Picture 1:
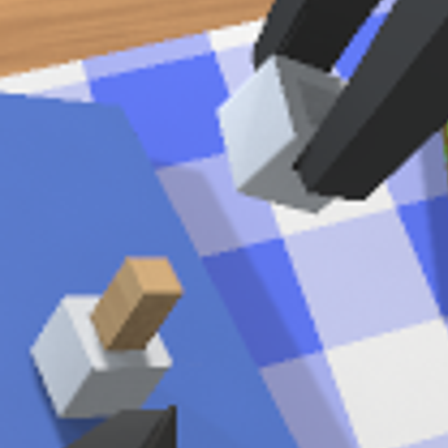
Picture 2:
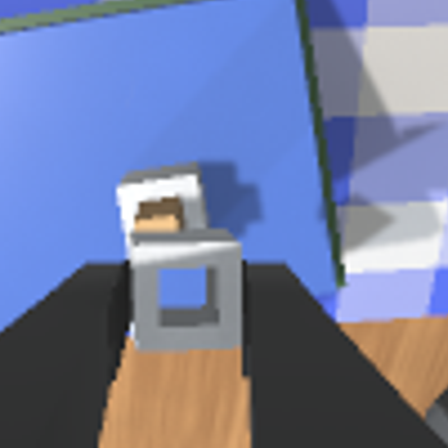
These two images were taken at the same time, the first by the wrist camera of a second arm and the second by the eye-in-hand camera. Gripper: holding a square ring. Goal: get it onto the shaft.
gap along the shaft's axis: 27.8 mm
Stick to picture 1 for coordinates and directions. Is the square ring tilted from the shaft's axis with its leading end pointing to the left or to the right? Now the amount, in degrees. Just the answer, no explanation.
left, 10.1°
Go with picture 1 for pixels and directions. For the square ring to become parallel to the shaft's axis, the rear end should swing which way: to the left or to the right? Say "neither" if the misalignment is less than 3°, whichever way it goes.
left
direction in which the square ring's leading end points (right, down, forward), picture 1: [-0.66, 0.50, 0.56]
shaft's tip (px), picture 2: (157, 238)
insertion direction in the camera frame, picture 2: [-0.02, -0.20, 0.98]
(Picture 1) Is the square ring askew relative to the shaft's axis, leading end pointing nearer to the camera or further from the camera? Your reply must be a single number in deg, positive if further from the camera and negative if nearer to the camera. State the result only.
+3.7
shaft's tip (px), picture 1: (155, 274)
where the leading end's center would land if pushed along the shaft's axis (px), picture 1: (172, 300)
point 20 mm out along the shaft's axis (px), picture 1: (220, 178)
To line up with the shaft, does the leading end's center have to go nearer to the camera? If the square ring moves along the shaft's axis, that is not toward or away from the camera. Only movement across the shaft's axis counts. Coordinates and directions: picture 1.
no
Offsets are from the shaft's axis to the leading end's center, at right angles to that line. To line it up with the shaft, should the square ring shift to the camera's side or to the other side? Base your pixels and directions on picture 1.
the other side
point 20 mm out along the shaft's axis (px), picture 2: (148, 273)
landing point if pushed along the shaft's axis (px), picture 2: (187, 230)
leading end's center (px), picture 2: (178, 279)
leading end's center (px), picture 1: (266, 163)
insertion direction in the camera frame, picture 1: [-0.54, 0.64, 0.55]
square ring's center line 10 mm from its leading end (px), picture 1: (314, 119)
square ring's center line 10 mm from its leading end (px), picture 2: (186, 293)
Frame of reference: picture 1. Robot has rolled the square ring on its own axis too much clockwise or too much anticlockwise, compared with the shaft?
clockwise
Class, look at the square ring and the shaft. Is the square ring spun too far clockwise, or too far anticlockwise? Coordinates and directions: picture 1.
clockwise
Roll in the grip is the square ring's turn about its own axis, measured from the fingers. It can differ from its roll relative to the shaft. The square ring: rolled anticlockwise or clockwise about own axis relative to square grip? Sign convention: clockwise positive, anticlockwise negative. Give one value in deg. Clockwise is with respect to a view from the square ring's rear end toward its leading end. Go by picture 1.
-0.4
